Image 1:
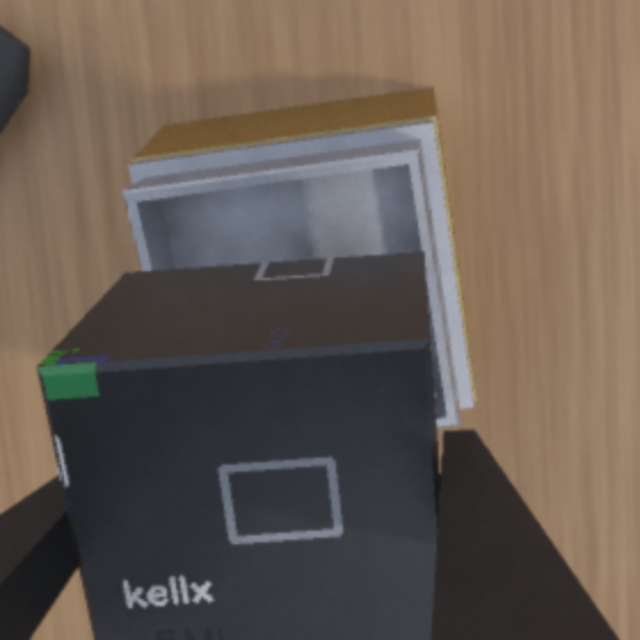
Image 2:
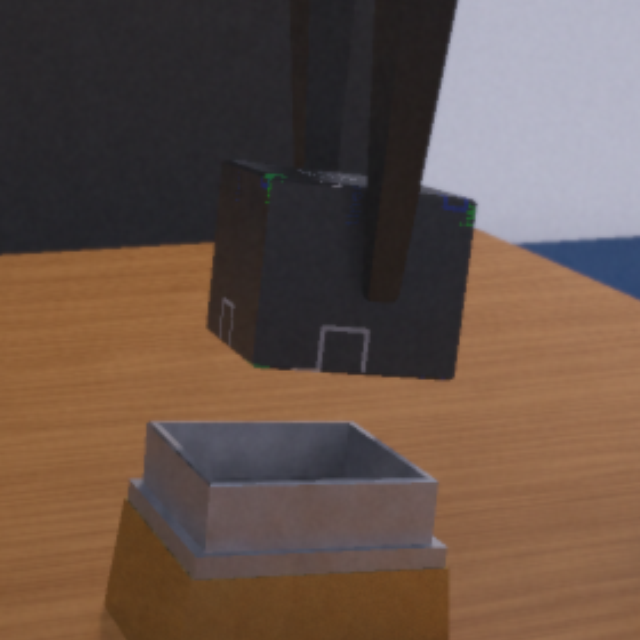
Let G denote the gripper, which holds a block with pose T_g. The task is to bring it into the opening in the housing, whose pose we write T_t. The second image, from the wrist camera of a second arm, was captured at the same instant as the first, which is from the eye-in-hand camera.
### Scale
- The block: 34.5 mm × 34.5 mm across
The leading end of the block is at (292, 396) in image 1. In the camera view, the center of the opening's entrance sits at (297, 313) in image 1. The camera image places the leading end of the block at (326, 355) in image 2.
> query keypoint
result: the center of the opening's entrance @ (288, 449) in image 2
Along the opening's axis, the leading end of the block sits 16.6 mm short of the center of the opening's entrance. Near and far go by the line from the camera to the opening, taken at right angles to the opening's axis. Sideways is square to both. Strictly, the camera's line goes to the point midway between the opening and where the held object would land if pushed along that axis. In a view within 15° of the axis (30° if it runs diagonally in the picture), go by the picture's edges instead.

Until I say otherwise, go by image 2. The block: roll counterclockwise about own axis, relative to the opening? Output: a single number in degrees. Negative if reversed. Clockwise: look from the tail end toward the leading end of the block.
-4.3

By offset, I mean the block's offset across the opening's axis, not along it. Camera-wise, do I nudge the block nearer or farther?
nearer

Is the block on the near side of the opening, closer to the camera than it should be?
No

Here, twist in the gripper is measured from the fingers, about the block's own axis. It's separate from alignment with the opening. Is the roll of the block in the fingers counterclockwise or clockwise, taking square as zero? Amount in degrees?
clockwise, 1.0 degrees

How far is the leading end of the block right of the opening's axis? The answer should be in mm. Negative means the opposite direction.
5

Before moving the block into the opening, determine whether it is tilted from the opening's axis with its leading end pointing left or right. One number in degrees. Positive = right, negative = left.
-1.4

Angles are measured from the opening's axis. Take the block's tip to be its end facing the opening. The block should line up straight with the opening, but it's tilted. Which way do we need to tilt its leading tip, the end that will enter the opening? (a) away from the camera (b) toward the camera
a

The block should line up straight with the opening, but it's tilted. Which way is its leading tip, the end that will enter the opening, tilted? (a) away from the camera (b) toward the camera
b

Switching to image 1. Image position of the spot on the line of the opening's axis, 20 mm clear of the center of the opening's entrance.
(274, 363)

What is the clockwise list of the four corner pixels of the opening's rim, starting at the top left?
(136, 201), (409, 163), (447, 417), (194, 451)

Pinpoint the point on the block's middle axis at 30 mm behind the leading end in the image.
(258, 525)

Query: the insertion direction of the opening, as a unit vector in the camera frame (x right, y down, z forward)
[-0.01, -0.29, 0.96]

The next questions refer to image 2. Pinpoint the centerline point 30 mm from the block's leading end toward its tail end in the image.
(346, 180)

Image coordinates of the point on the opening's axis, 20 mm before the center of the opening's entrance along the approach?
(298, 336)

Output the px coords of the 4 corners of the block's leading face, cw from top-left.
(210, 331), (387, 345), (448, 380), (254, 368)

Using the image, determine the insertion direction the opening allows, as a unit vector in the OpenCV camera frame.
[-0.12, 0.96, 0.24]

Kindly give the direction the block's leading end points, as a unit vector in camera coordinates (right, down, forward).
[-0.14, 0.97, 0.20]

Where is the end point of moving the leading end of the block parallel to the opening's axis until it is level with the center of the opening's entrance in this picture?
(317, 448)

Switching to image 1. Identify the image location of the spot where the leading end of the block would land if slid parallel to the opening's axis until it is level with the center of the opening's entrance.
(309, 351)
